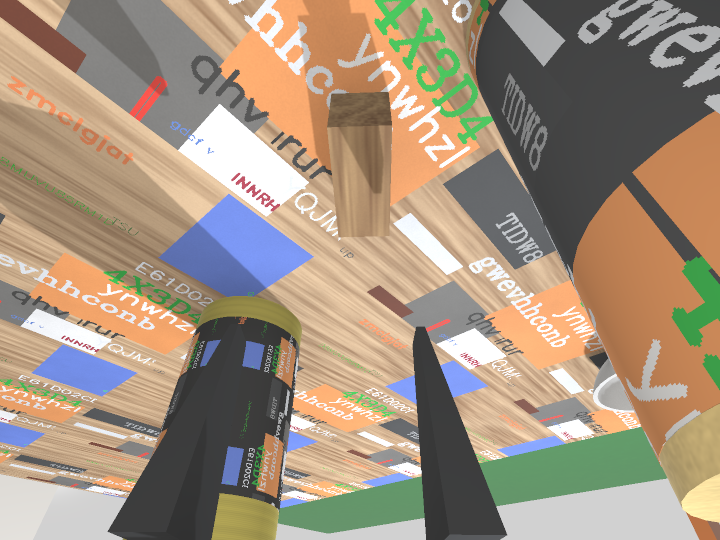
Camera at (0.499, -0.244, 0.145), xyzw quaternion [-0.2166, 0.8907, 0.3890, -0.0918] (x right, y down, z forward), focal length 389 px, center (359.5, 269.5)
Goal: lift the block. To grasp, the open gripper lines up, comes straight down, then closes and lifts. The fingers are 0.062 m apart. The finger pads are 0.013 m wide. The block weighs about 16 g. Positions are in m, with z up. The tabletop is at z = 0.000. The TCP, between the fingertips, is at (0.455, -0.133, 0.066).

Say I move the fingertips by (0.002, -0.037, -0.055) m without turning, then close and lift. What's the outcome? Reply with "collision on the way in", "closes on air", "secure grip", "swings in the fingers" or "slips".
secure grip
